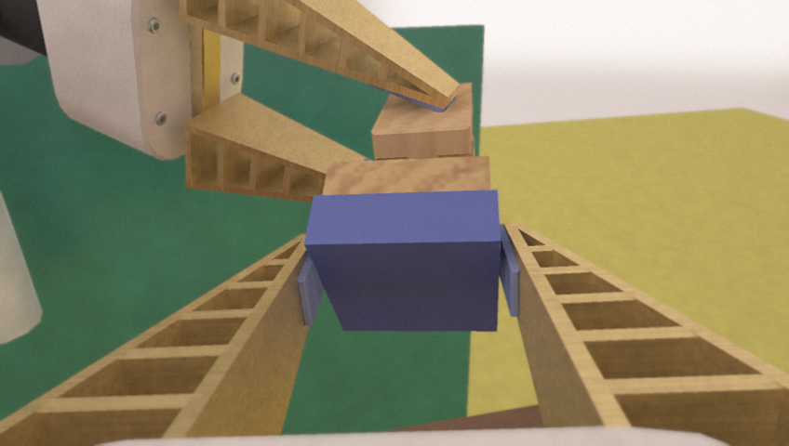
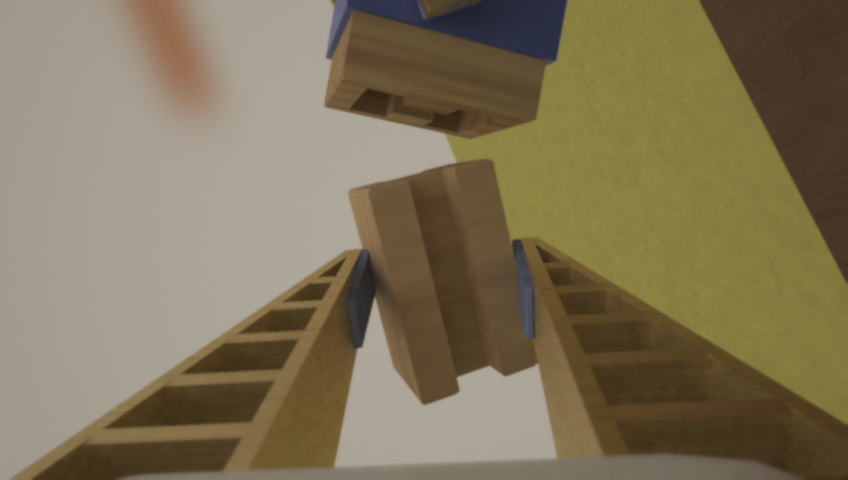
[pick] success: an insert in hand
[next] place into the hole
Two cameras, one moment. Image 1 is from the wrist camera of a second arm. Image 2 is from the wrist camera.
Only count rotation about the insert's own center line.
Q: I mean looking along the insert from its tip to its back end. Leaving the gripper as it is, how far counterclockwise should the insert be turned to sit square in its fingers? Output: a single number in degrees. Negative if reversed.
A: -20
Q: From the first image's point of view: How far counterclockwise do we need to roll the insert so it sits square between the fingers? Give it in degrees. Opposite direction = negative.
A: -20
